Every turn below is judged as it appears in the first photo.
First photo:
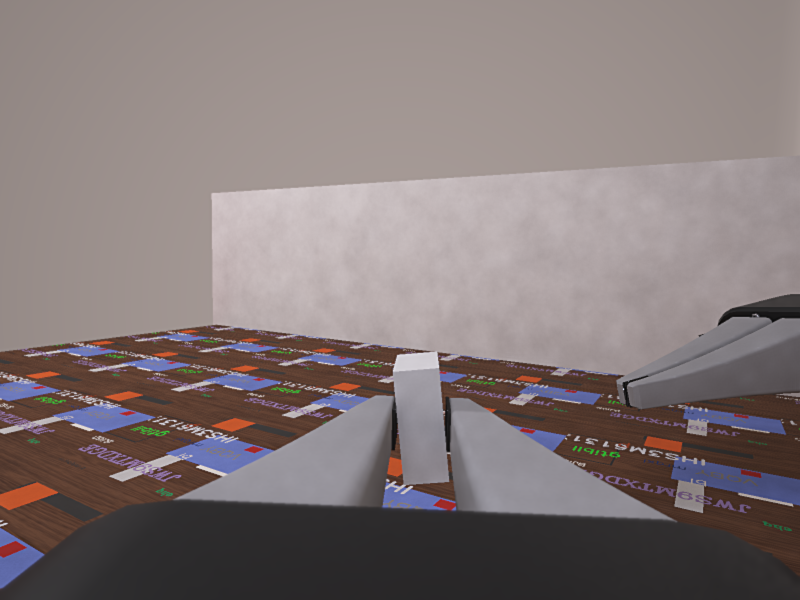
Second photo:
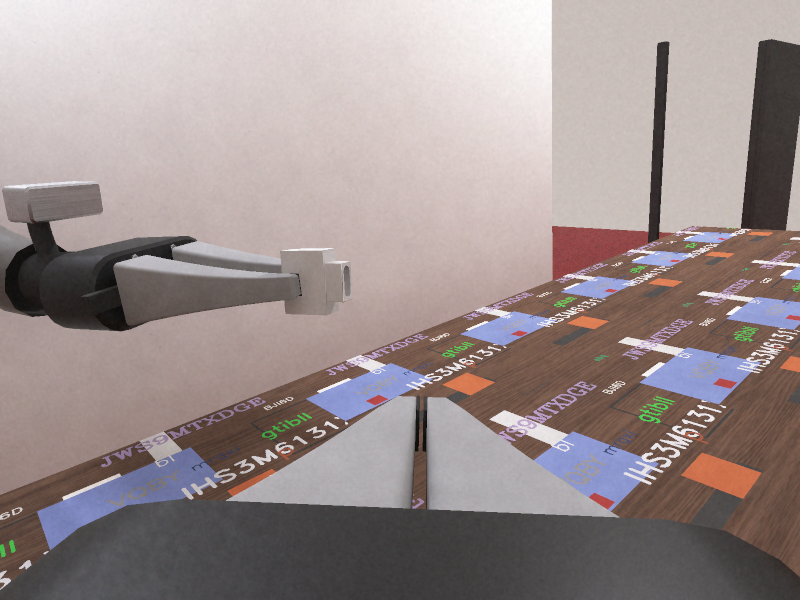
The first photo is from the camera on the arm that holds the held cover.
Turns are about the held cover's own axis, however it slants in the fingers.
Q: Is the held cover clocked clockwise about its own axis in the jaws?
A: No
